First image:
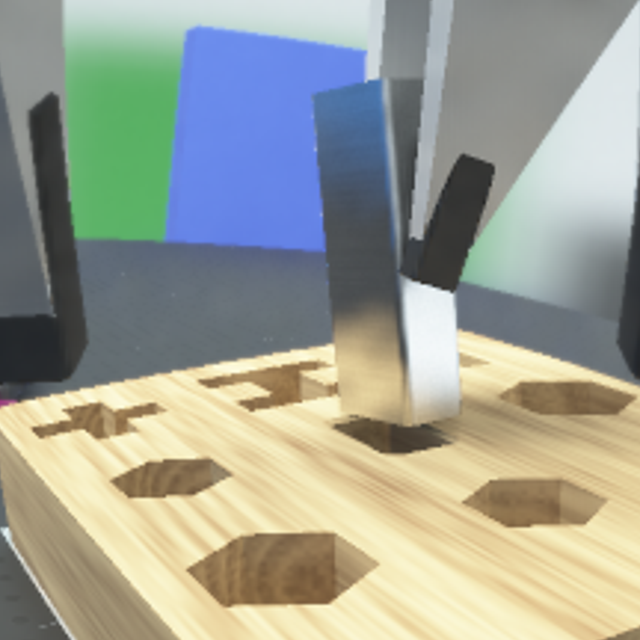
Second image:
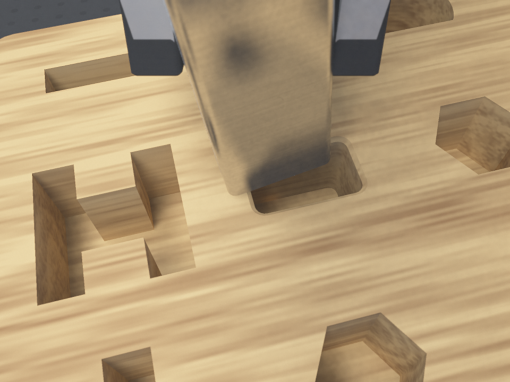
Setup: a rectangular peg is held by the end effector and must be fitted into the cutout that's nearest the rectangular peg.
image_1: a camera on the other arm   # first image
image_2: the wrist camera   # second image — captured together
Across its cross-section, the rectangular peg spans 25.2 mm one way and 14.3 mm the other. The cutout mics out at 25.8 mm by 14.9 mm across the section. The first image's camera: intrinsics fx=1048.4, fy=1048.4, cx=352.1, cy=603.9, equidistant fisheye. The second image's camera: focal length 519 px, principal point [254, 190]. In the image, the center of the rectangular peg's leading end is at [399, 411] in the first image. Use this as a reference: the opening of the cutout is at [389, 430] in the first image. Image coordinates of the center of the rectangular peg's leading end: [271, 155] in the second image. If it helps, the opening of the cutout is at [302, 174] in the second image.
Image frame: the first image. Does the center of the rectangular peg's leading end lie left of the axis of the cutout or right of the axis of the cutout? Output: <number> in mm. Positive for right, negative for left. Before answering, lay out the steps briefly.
Tip at [399, 411], cutout at [389, 430]
Gap along the axis ≈ 1.4 mm
Pushed straight in, it lands at [399, 418]
Its miss has a component of 10.2 px right
Scale that way ≈ 5.04 px/mm
Offset = 10.2 / 5.04 = 2.0 mm
Final answer: 2.0
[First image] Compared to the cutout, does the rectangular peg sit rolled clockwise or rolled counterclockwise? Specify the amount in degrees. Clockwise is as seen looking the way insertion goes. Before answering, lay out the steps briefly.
Across its tip, its midline runs from [370, 418] to [427, 405]
Matched to the cutout, that would run from [368, 418] to [428, 406]
So it's rolled about 5° counterclockwise
Final answer: 5° counterclockwise
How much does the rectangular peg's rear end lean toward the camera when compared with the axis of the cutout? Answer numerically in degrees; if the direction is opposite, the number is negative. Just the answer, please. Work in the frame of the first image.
-4
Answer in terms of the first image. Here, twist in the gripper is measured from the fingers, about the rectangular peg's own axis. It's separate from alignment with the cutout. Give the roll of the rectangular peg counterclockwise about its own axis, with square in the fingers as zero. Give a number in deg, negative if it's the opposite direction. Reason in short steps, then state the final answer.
Across its tip, its midline runs from [370, 418] to [427, 405]
Square in the fingers, that would run from [365, 416] to [432, 407]
So it's rolled about 19° counterclockwise
Final answer: 19
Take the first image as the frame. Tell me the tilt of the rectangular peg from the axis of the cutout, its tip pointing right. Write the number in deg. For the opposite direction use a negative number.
3
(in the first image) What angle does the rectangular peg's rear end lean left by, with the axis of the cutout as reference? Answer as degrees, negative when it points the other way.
3
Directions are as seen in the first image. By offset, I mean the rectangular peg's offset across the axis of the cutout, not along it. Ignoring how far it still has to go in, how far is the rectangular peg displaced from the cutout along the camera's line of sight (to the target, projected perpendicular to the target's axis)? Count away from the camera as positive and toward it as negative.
+8.2 mm
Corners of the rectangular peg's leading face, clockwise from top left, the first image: [335, 410], [391, 398], [466, 413], [408, 427]
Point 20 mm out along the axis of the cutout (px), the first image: [387, 330]
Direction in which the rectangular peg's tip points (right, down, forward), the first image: [0.08, 0.92, 0.38]
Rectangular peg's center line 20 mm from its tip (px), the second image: [263, 103]
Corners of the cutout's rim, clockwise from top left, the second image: [241, 160], [344, 137], [366, 188], [257, 213]
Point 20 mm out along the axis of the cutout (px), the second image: [308, 121]
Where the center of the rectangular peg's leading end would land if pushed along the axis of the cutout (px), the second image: [271, 158]
